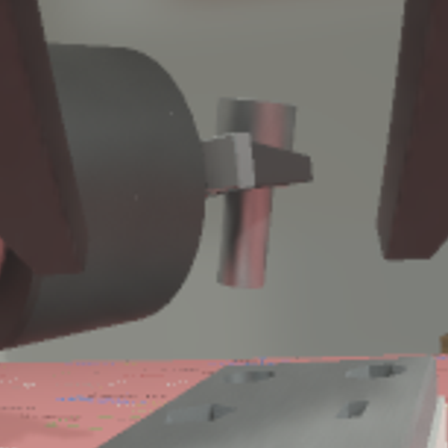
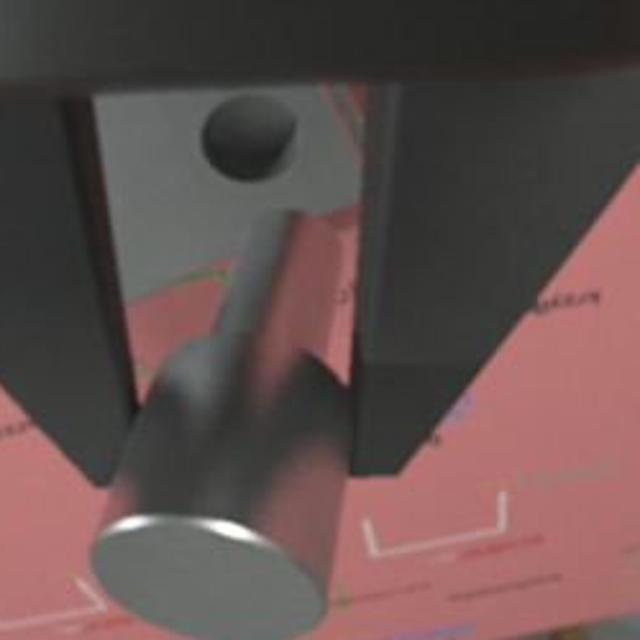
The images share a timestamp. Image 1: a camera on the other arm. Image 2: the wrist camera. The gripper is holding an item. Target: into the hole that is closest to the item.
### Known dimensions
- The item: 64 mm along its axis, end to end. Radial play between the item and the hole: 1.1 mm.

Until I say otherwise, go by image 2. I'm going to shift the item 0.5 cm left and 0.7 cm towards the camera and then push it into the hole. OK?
Not yet. Swing the item's back end 13 degrees right and 2 degrees towards the camera, pivoting on its tip. Then make that move, and guide it straight in.
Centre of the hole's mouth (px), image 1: (248, 376)
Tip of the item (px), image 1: (240, 283)
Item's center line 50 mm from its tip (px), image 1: (253, 142)
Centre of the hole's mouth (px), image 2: (250, 139)
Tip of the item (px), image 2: (292, 252)
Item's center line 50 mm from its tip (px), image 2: (230, 491)
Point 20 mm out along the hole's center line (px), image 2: (255, 185)
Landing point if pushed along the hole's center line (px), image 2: (279, 168)
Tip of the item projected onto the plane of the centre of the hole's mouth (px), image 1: (249, 371)
